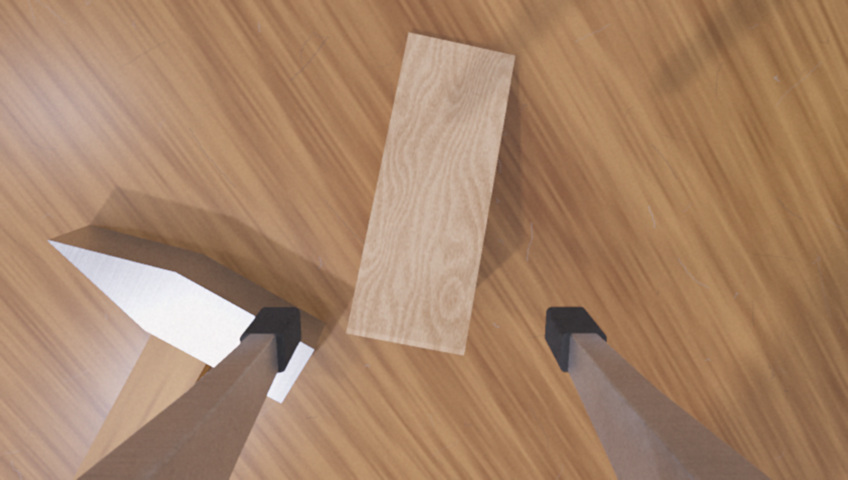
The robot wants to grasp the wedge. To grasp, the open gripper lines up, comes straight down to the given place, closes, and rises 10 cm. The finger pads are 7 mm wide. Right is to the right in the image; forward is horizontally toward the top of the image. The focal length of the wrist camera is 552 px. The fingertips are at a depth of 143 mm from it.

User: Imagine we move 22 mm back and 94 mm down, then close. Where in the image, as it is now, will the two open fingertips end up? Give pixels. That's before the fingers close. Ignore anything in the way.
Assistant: [349, 287] and [495, 287]

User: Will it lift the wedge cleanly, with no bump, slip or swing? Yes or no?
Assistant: Yes
